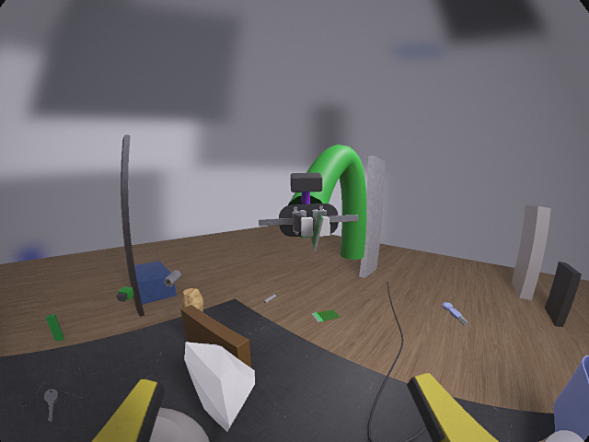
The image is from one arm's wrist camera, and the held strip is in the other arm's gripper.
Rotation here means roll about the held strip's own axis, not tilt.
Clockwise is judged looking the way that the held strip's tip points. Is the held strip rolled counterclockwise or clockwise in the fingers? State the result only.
Counterclockwise
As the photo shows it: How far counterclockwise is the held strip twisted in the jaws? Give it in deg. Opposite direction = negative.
-15
